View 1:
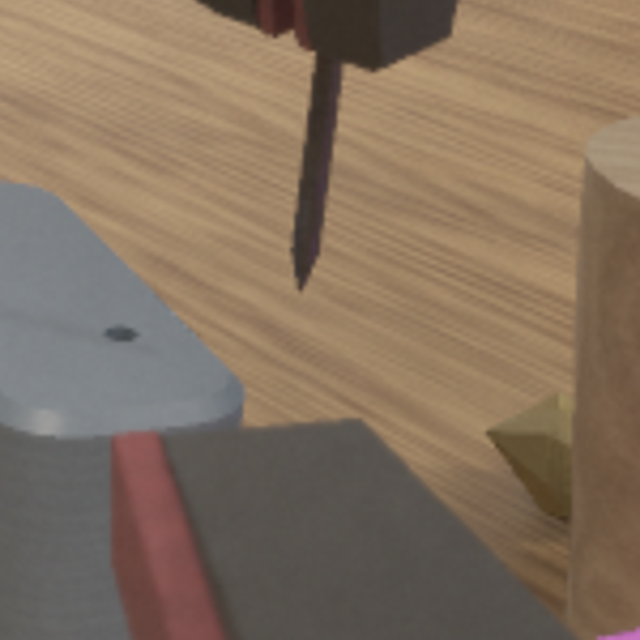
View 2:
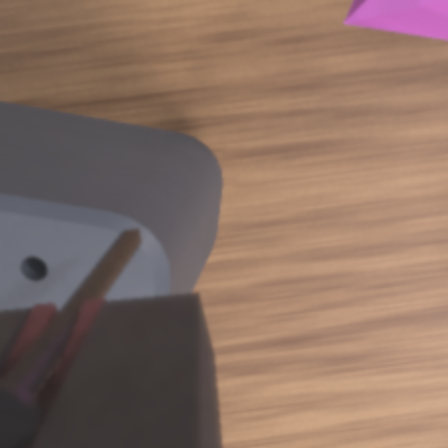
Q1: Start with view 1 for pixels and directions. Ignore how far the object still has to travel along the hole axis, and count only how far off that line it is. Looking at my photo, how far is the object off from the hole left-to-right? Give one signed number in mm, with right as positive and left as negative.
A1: +12.5 mm
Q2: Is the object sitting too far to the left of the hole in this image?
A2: No
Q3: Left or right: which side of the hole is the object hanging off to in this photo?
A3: right
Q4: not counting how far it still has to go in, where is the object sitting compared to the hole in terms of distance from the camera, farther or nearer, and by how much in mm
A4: nearer, 6.2 mm
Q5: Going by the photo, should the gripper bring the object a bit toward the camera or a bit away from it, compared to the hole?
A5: A bit away from the camera, 6.2 mm.
